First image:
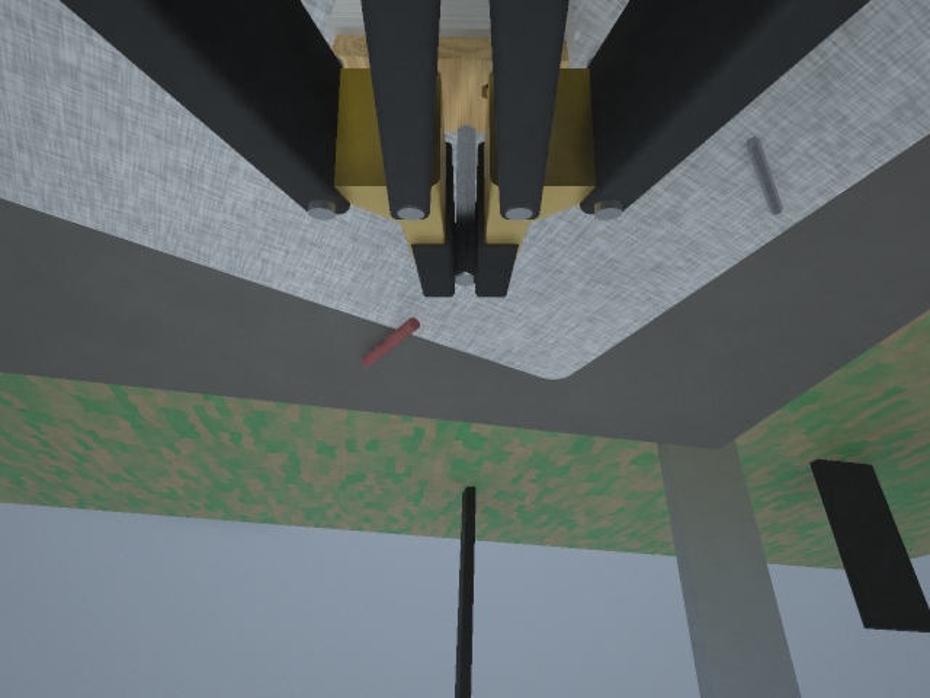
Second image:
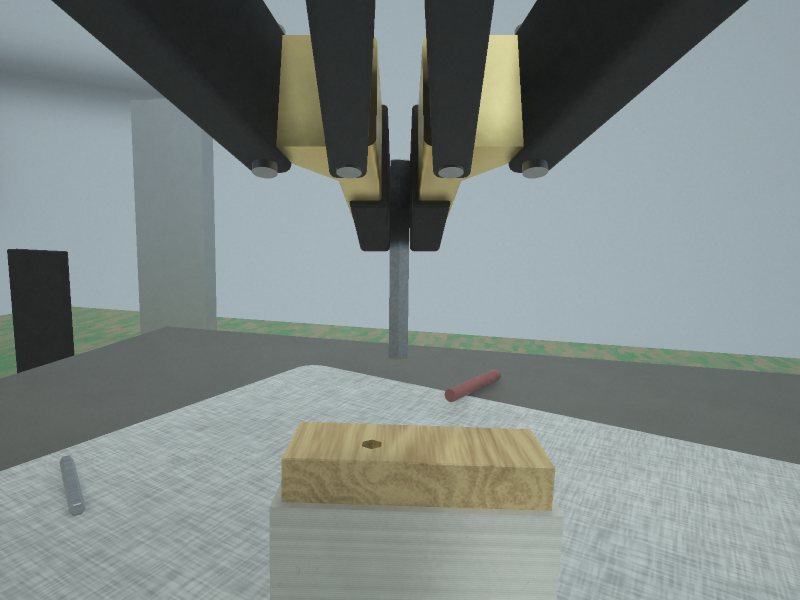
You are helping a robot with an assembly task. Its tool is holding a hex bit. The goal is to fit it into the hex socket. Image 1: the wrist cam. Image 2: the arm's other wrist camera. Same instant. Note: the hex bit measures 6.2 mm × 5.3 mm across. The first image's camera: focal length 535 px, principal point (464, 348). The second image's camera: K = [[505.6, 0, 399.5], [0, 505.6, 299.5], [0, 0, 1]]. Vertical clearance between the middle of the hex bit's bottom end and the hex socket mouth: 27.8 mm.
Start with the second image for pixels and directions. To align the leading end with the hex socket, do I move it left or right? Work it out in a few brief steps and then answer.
Leading end at (398, 358), hex socket at (371, 444)
Gap along the axis ≈ 27.8 mm
Pushed straight in, it lands at (394, 450)
Its miss has a component of 23.3 px right
Scale that way ≈ 3.38 px/mm
Offset = 23.3 / 3.38 = 6.9 mm
Answer: left
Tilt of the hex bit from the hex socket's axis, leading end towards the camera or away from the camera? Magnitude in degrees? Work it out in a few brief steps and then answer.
If it were straight, the hex bit would be seen about 75° from end-on
It's seen about 78° from end-on
Its tail end leans 78 - 75 = 3° away from the camera, so its leading end points towards the camera
Answer: towards, 3°
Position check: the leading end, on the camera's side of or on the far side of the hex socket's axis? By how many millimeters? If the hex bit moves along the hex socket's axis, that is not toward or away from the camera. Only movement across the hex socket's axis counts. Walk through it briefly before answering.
The second image: leading end at (398, 358), hex socket at (371, 444)
The first image: leading end at (466, 132), hex socket at (490, 91)
Let g be the gap along the axis, d the offset away from the second image's camera, and s the offset to the right in the second image
s ≈ 6.9 mm
In the second image it looks 23.5 mm out along the axis: 0.91 g + 0.42 d - 0.01 s = 23.5
In the first image it looks 11.0 mm out along the axis: 0.52 g + 0.85 d = 11.0
Solving: g = 27.8 mm, d = -4.0 mm
Answer: camera's side, 4.0 mm
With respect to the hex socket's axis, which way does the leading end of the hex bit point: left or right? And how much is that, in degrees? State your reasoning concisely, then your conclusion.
Leading end at (398, 358)
50 mm back along its center line: (400, 179)
If it were straight, that would be at (404, 177)
The difference has a component of 4.0 px left
At about 3.68 px/mm, that's 4.0 / 3.68 = 1.1 mm
Its tail end leans asin(1.1 / 50) = 1° that way, so its leading end points right
Answer: right, 1°
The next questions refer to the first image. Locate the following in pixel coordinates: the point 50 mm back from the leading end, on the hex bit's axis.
(464, 264)
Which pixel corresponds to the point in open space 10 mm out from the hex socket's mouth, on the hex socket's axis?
(489, 109)
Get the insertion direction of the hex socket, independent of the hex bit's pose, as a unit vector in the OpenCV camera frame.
[0.03, -0.84, 0.55]
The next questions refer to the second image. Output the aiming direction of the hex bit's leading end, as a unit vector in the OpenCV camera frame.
[-0.01, 1.00, 0.09]
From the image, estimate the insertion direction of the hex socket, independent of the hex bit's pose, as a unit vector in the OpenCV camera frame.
[-0.03, 0.99, 0.15]
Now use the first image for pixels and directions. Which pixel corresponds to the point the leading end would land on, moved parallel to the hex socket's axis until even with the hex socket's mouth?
(469, 80)
